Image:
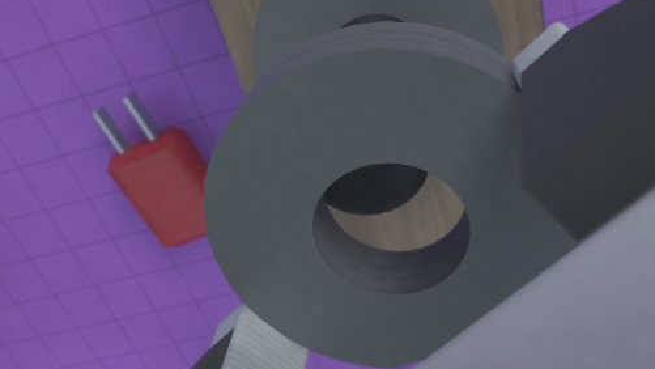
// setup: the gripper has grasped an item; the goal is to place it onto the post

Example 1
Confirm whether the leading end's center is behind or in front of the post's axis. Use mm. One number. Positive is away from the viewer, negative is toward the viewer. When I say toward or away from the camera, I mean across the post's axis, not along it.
4.2

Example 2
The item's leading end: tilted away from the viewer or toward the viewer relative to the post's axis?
Toward

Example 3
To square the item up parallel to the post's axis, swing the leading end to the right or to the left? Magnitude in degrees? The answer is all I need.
1 degree left

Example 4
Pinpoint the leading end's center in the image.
(395, 192)

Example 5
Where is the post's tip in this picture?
(362, 162)

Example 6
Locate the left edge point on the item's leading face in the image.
(225, 171)

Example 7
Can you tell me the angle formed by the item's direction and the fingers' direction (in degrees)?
4

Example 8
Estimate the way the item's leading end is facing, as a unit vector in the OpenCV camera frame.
[0.06, -0.54, 0.84]

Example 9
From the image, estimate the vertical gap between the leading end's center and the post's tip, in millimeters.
1.2

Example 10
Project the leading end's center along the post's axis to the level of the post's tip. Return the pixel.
(395, 188)
